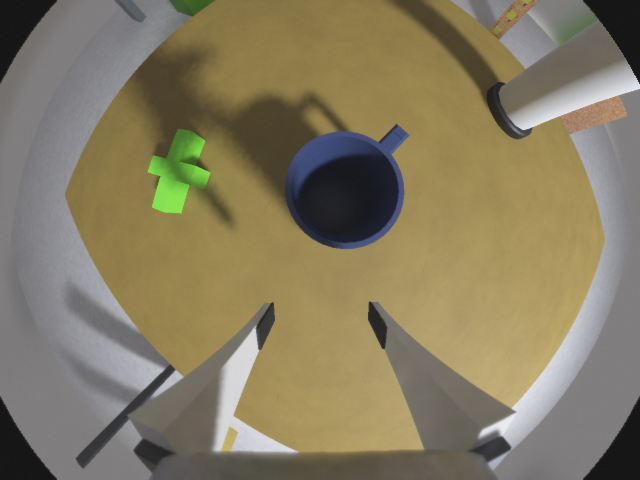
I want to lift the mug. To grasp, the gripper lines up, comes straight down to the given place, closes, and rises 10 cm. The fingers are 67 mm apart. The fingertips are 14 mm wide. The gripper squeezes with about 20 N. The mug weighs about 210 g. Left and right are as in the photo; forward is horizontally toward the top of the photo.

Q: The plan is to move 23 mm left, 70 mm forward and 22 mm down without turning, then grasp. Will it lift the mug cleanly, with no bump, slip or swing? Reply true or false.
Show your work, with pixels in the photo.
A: Open fingertips: [249, 214] and [335, 212]
Their height above the table: 53 mm
Way in: clear.
The fingers overlap it by 47 mm from their tips.
Width at the pads: 7 mm
Once gripped, the pads press on it about 10° from head-on.
Weight: about 210 g
Center of mass: [343, 193], 38 mm horizontally from the middle of where it's gripped
The pads can hold that.
Answer: true

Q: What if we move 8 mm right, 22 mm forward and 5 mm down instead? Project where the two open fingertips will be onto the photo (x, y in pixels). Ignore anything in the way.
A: [286, 280] and [379, 279]

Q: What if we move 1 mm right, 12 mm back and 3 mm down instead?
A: [277, 324] and [368, 323]

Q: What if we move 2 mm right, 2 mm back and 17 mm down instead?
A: [281, 305] and [366, 304]

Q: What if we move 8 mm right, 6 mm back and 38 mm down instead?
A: [291, 302] and [367, 301]
